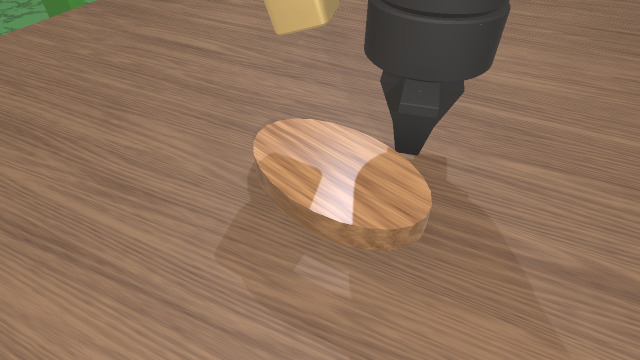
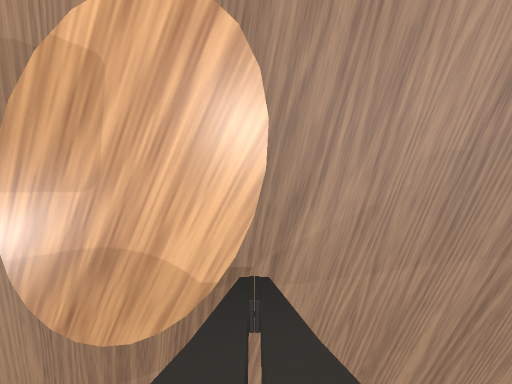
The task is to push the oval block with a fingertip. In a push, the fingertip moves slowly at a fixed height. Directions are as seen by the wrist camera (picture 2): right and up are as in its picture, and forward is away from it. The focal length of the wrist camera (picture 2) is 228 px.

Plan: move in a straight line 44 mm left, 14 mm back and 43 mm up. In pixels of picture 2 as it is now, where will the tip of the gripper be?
(135, 191)

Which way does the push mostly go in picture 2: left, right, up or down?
left

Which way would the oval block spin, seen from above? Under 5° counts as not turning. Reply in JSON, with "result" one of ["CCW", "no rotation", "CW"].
{"result": "no rotation"}

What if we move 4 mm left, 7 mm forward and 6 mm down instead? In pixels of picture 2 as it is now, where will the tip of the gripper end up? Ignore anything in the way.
(245, 298)
